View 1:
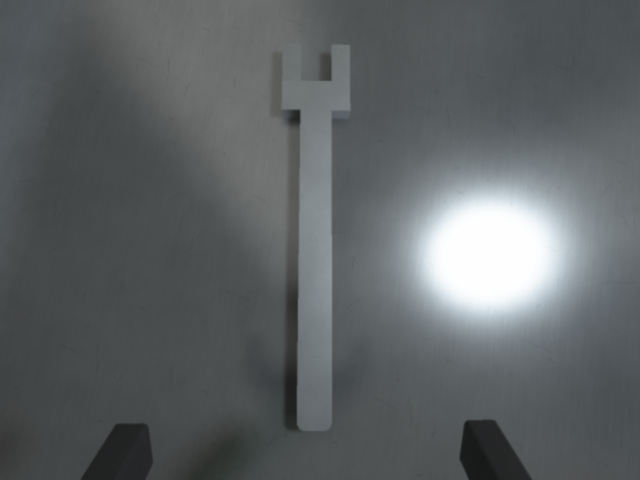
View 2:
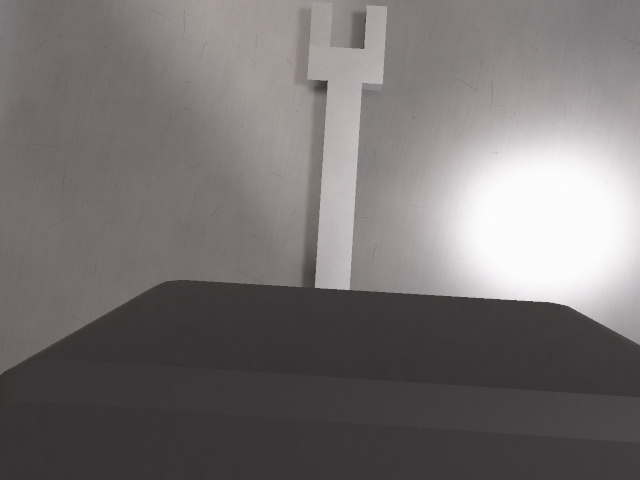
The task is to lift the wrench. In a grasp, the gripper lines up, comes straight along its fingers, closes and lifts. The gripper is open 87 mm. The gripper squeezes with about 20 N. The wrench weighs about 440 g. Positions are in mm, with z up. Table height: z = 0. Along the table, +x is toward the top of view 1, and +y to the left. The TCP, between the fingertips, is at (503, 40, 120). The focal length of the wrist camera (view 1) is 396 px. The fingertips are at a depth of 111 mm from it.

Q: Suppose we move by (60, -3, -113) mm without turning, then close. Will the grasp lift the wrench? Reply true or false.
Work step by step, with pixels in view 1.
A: Open fingertips: (239, 263) and (387, 263)
Their height above the table: 7 mm
Way in: clear.
The fingers overlap it by 7 mm from their tips.
Width at the pads: 18 mm
Once gripped, the pads press on it head-on.
Weight: about 440 g
Center of mass: (315, 207)
The pads can hold that.
Answer: true

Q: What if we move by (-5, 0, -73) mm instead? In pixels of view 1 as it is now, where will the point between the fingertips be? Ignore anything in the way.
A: (308, 396)

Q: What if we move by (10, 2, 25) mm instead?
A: (297, 435)

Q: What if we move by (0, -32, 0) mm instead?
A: (419, 440)

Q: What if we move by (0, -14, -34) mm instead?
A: (345, 408)
